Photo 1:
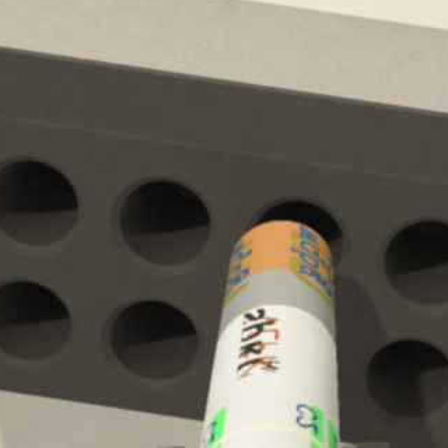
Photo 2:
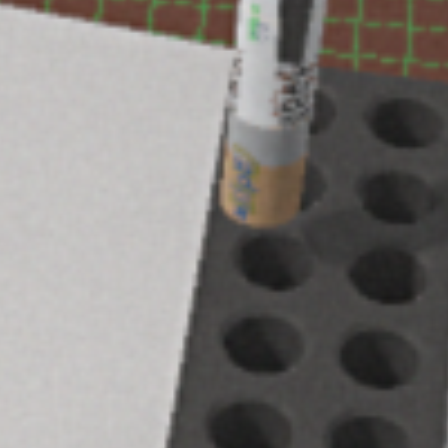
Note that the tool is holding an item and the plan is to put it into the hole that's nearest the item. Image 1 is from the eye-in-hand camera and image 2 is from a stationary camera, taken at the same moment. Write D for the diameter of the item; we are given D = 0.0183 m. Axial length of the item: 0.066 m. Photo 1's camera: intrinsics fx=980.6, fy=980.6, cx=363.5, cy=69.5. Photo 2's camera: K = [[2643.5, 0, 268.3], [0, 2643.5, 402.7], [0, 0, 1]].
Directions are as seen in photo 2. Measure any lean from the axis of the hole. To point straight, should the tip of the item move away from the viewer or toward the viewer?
away
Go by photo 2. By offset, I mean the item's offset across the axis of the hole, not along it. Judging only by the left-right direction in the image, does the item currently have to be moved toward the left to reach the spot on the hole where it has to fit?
No
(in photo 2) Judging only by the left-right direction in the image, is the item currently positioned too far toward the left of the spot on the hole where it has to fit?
Yes
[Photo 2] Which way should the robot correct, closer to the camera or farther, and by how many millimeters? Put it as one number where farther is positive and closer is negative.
+1.0 mm
